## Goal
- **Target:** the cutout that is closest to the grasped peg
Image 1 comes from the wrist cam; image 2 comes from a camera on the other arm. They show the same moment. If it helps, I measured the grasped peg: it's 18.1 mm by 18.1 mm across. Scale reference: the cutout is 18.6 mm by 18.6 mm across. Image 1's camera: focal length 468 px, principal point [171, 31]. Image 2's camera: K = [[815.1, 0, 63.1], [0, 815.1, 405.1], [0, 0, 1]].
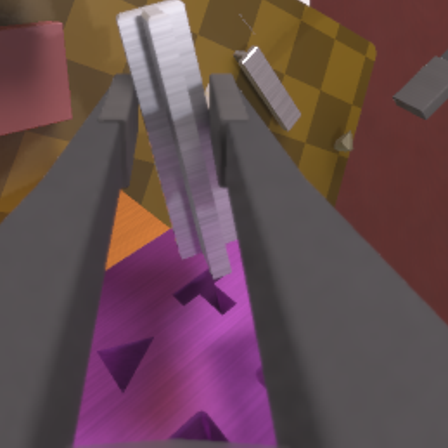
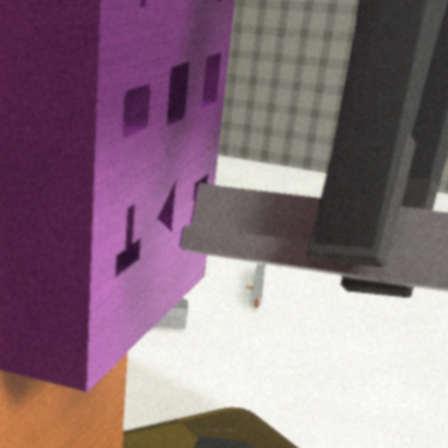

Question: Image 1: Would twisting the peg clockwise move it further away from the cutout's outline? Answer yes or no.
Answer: Yes
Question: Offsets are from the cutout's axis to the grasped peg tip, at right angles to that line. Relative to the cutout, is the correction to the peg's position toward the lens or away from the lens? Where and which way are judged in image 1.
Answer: Away from the lens
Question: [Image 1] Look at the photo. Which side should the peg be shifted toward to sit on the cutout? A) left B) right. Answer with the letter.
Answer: A
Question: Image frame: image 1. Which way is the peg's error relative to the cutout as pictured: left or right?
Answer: Right
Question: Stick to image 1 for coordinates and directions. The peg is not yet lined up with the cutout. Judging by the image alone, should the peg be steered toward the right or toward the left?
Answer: Toward the left
